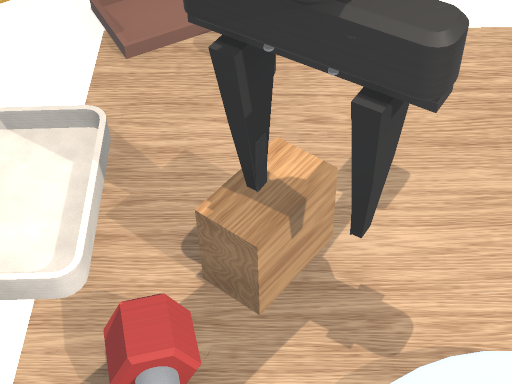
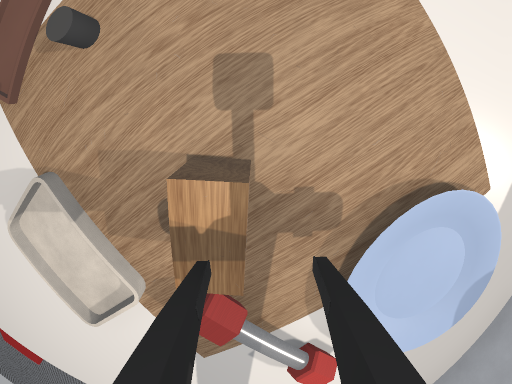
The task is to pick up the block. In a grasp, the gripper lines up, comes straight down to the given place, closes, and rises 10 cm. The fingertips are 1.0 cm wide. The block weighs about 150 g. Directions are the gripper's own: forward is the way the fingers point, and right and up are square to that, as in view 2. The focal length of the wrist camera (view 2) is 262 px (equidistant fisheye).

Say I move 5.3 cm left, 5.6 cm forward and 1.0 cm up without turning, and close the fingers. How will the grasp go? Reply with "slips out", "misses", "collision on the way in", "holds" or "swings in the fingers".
collision on the way in
